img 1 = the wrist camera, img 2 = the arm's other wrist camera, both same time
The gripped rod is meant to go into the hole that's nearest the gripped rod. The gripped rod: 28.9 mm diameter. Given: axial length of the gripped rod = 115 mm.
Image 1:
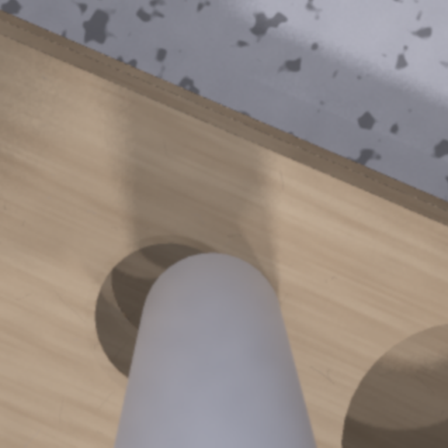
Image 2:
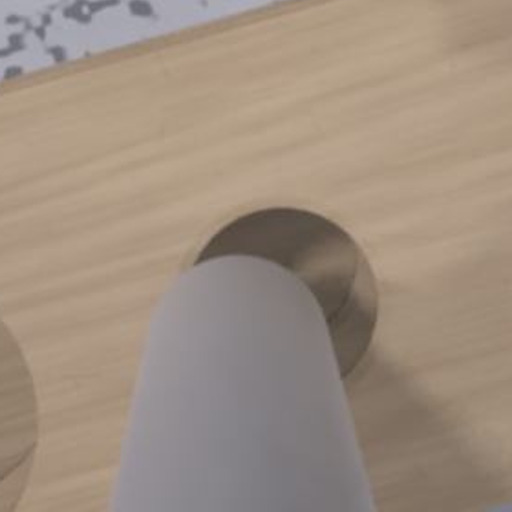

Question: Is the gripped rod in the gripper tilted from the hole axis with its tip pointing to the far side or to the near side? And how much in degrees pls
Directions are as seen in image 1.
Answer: 0°

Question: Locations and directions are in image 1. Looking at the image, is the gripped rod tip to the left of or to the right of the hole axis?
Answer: right

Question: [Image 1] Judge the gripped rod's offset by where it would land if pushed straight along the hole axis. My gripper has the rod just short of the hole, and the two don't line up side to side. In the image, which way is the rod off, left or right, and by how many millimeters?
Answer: Right, 9.1 mm
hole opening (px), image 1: (168, 318)
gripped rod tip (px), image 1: (211, 322)
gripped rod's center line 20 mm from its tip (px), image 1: (212, 365)
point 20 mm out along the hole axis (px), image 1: (161, 360)
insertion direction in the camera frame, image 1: [0.02, -0.02, 1.00]
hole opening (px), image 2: (282, 305)
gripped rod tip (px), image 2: (238, 345)
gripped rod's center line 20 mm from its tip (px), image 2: (239, 400)
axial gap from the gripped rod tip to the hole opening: 1.9 mm
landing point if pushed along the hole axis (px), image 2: (237, 341)
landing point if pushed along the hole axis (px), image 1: (212, 319)

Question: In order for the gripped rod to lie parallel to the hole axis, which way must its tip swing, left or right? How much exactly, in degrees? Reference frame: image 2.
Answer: 1° left

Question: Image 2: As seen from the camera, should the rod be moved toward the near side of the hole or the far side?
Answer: near

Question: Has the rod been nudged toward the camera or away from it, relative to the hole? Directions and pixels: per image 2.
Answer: Away from it
